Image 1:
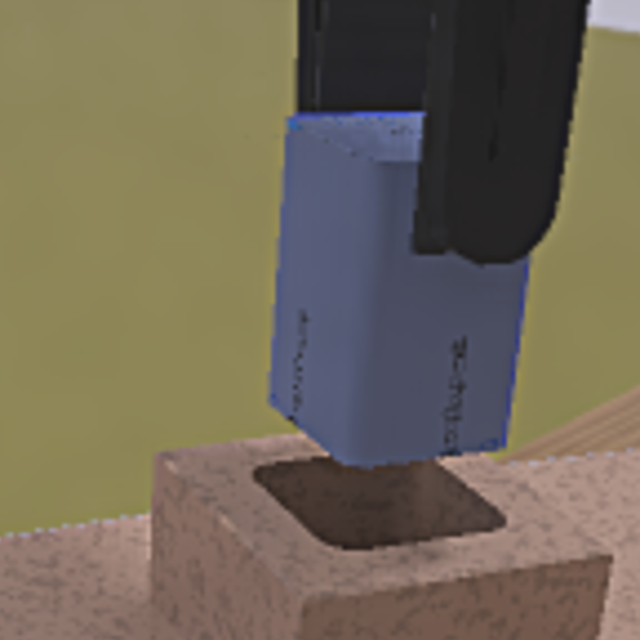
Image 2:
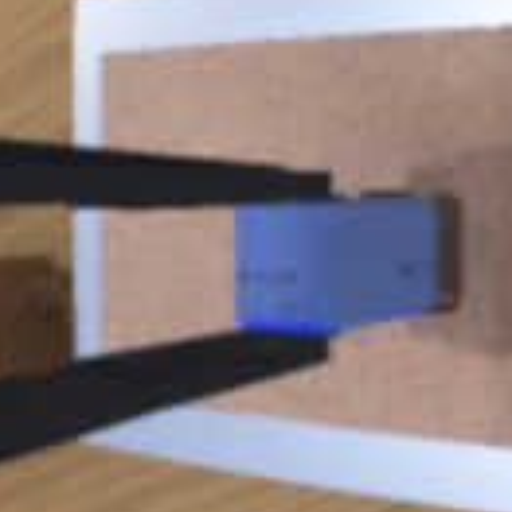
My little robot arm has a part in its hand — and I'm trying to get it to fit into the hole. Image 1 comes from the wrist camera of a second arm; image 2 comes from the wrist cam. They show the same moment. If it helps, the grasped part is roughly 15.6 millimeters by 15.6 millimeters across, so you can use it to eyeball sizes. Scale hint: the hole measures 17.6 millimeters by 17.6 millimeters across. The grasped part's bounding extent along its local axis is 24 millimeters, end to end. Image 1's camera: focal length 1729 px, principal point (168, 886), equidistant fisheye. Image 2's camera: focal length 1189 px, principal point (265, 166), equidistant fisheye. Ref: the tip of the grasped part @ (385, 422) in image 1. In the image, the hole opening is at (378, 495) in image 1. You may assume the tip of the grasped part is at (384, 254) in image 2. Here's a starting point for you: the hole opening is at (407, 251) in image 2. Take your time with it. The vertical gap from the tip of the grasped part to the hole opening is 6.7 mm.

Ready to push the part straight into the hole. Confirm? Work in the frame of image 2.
Yes. It's lined up and straight, so guide it straight in.
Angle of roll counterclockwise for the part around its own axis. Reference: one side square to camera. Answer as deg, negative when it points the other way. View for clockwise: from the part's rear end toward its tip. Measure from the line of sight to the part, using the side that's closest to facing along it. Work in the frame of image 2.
-9
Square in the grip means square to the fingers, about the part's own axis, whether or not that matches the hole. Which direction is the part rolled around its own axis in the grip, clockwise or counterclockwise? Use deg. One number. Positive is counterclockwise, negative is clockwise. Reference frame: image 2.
0
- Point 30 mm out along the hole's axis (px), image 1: (412, 149)
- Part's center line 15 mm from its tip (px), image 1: (402, 249)
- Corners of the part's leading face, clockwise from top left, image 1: (259, 397), (419, 380), (515, 449), (347, 470)
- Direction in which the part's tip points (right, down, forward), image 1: [-0.04, 0.79, 0.61]
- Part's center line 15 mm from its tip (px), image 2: (327, 261)
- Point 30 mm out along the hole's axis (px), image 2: (291, 266)
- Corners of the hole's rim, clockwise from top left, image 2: (354, 189), (463, 190), (462, 316), (353, 308)
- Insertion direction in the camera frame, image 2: [0.57, 0.00, 0.82]
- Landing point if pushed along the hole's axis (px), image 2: (407, 251)
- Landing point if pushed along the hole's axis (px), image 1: (378, 495)
